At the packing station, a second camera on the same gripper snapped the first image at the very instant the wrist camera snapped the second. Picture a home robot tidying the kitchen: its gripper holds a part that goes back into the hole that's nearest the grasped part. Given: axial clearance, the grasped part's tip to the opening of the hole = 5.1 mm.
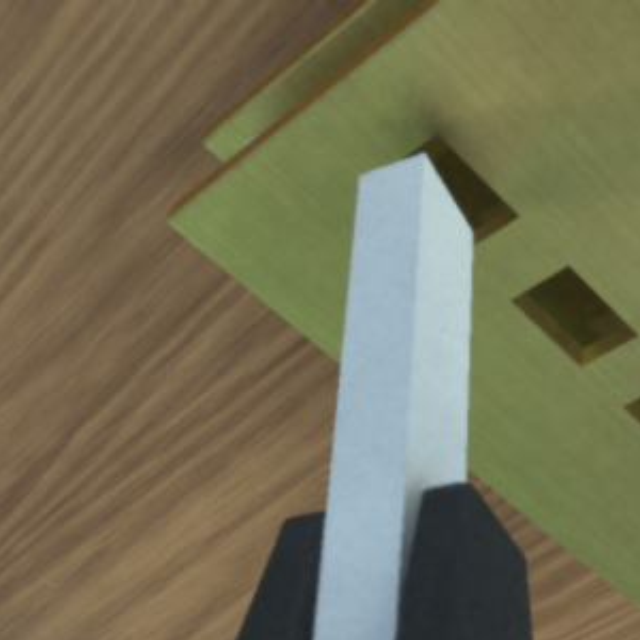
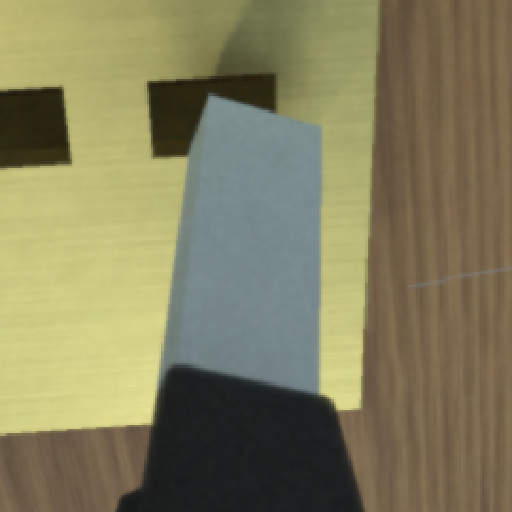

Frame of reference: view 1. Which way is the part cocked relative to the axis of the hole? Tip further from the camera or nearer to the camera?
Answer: nearer
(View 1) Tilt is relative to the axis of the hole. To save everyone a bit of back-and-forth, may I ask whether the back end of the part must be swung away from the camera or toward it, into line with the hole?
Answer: Toward
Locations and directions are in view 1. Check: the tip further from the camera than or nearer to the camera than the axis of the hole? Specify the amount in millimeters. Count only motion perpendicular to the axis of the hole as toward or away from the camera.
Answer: 1.9 mm nearer
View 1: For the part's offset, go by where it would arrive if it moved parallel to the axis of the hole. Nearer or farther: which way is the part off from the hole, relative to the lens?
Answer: Nearer
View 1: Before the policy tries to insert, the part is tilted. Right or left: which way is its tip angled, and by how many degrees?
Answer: Left, 8 degrees
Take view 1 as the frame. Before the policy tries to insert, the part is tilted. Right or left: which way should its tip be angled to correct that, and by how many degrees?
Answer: Right, 8 degrees
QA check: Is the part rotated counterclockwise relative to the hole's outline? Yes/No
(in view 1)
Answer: No
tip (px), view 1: x=417, y=204
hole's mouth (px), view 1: x=450, y=196
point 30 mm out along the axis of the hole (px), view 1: x=398, y=403
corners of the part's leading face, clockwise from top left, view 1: x=359, y=175, x=424, y=152, x=472, y=232, x=411, y=252
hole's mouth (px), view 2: x=213, y=116
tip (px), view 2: x=254, y=141
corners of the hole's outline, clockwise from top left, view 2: x=146, y=81, x=277, y=72, x=277, y=150, x=152, y=158
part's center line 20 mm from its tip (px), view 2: x=244, y=279
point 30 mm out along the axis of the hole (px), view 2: x=237, y=310
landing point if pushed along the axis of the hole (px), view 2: x=249, y=113
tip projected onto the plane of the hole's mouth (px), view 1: x=425, y=173
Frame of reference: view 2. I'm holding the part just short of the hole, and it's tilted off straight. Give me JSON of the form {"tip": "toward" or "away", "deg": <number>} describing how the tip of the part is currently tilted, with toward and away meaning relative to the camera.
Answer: {"tip": "toward", "deg": 2}
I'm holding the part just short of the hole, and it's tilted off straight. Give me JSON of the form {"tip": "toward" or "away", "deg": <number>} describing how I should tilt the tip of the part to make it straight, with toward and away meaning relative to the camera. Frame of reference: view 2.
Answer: {"tip": "away", "deg": 2}
